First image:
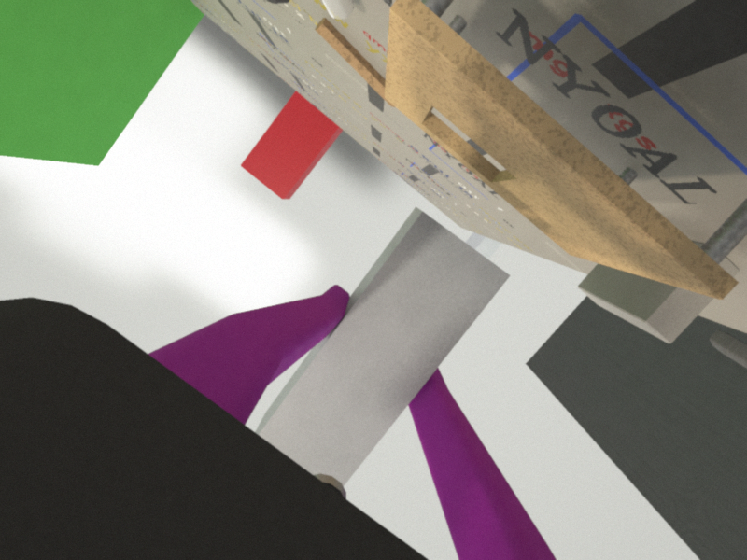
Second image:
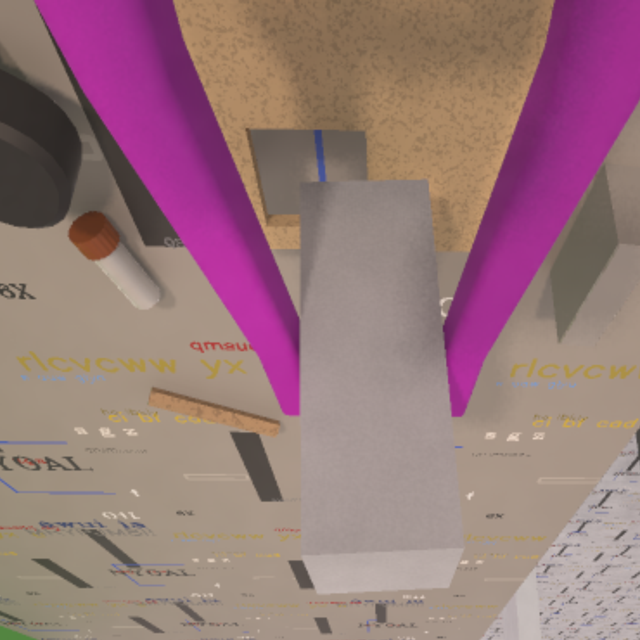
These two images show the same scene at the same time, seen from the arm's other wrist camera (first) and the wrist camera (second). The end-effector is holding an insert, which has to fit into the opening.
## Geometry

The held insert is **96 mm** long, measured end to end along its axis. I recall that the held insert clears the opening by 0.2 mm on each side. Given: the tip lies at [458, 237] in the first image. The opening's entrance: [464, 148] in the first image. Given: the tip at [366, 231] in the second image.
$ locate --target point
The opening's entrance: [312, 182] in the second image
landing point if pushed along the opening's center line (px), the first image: [506, 180]
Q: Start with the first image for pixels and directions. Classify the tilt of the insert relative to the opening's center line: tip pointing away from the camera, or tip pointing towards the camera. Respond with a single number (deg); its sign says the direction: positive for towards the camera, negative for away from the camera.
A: 2
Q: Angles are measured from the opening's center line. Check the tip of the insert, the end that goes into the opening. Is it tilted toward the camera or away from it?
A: Toward the camera
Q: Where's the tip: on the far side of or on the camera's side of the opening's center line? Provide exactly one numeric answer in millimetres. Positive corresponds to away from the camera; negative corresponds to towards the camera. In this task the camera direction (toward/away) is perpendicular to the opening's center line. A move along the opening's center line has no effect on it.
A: -2.2
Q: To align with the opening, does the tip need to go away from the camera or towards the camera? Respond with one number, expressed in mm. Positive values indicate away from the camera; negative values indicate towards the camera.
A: 2.2
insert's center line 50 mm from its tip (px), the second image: [374, 390]
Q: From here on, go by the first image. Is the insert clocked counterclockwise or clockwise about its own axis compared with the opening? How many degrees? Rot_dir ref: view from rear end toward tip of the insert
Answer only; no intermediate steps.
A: 0 degrees
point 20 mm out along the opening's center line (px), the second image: [308, 234]
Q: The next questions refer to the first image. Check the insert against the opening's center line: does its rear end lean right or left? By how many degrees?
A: right, 3 degrees
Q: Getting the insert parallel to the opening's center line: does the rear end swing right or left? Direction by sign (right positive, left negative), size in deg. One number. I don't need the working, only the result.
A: -3
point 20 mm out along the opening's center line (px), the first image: [424, 198]
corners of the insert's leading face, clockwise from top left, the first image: [415, 206], [422, 211], [510, 275], [487, 259]
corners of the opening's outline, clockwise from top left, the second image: [245, 128], [366, 130], [368, 228], [266, 226]
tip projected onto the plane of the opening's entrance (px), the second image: [367, 170]
